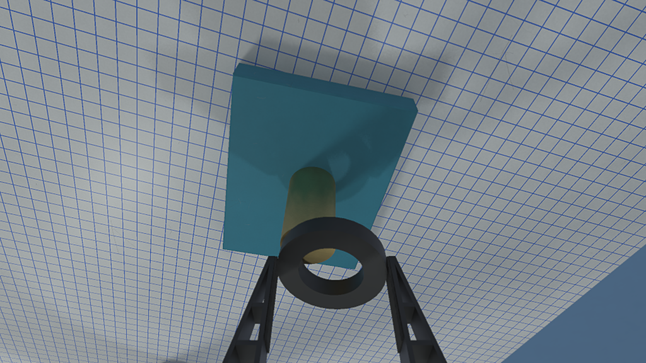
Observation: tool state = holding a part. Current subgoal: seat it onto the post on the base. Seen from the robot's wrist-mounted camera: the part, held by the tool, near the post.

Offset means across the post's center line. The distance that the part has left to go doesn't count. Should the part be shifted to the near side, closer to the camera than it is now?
Yes

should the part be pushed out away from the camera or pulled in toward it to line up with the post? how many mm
pulled in toward the camera, 3.9 mm

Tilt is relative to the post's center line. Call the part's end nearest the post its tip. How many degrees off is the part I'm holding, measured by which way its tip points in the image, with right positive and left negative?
5°

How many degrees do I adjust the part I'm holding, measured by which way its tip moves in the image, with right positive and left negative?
-5°

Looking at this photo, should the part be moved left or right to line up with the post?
It should be moved left.

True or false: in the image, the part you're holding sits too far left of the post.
False

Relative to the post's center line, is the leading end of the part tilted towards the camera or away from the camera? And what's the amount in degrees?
4° away

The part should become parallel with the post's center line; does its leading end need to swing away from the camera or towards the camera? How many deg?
4° towards
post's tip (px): (308, 245)
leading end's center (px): (332, 257)
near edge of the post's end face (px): (308, 225)
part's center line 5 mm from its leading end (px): (331, 266)
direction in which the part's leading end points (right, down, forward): [0.10, -0.54, 0.84]
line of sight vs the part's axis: 45°
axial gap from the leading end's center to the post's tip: 2.6 mm
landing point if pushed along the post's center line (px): (332, 253)
